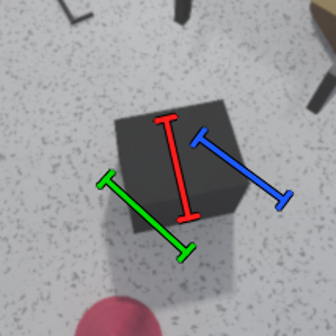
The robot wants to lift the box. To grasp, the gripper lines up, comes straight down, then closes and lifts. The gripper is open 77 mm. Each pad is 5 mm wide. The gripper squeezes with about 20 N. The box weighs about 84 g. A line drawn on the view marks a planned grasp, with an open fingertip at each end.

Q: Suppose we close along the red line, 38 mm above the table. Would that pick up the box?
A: Yes
